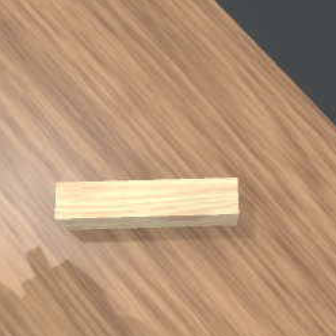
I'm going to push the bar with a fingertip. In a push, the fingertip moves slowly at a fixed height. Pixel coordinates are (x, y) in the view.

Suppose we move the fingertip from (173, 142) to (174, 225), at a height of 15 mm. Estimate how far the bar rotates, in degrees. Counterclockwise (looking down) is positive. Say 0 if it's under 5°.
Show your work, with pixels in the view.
In the view, it goes mostly down.
The center of mass is at (149, 204).
The push's line passes right of the center of mass.
Pushing down, right of the center of mass, turns it clockwise.
Answer: -39
